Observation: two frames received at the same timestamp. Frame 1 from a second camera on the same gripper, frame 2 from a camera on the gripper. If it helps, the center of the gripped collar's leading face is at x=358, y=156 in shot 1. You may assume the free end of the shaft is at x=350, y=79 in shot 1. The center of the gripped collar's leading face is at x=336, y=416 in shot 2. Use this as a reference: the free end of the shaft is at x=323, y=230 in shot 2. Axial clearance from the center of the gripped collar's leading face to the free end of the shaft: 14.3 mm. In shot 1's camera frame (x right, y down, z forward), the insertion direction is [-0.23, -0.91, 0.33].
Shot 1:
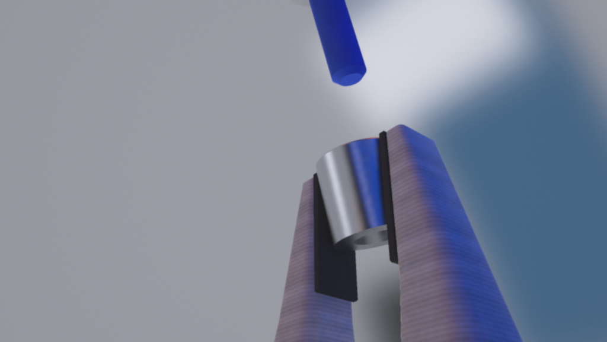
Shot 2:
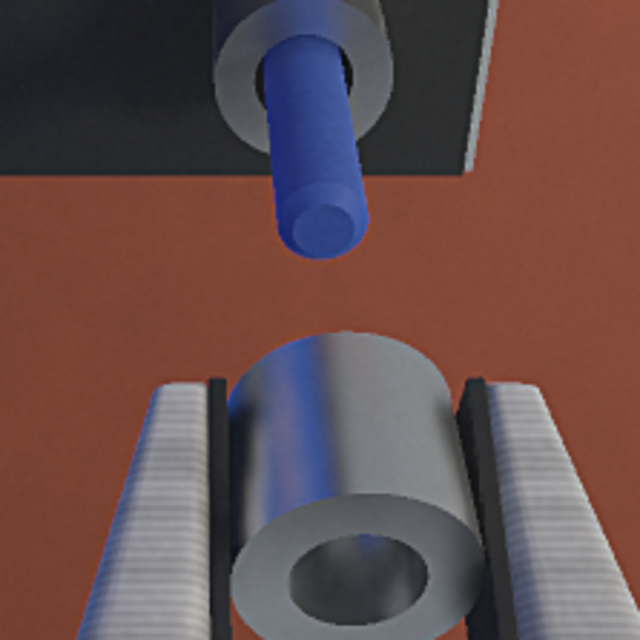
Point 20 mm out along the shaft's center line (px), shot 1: x=384, y=191
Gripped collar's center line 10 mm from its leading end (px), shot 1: x=374, y=217
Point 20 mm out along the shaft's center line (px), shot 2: x=350, y=432
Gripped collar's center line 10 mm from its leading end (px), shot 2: x=352, y=540
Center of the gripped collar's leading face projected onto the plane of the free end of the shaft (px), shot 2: x=319, y=277
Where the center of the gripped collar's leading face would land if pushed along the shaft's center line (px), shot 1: x=335, y=76
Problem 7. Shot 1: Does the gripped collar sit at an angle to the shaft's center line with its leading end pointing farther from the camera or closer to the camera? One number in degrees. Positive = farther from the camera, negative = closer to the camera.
1
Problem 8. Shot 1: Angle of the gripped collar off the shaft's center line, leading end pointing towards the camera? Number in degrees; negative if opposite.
-1
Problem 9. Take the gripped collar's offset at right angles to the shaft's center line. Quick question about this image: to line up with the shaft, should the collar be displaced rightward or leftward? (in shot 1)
It should be displaced rightward.
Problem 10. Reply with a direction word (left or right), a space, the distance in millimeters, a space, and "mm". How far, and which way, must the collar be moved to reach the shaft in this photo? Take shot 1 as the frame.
right 2.3 mm
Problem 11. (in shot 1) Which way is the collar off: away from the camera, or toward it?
toward
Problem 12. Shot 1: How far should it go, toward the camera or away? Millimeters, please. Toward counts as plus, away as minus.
-2.9 mm
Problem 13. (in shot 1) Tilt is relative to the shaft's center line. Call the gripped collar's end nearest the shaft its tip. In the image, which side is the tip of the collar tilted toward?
Right
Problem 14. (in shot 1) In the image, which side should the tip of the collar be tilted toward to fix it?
Left
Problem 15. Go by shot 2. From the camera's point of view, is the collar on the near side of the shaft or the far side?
The far side.
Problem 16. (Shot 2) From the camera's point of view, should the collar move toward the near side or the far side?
Toward the near side.
